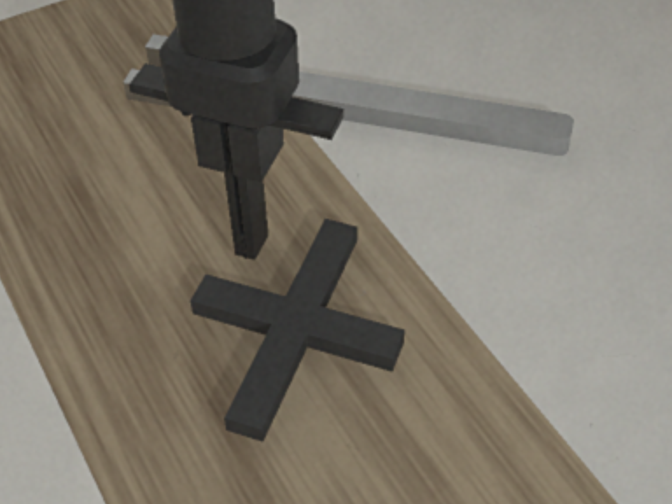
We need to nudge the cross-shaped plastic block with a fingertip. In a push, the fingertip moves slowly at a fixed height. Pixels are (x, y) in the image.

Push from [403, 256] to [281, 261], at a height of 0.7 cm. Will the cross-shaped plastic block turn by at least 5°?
Yes.

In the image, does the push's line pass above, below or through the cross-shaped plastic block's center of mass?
Above it

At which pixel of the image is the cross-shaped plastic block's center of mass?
[296, 321]

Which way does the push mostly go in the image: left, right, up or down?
left
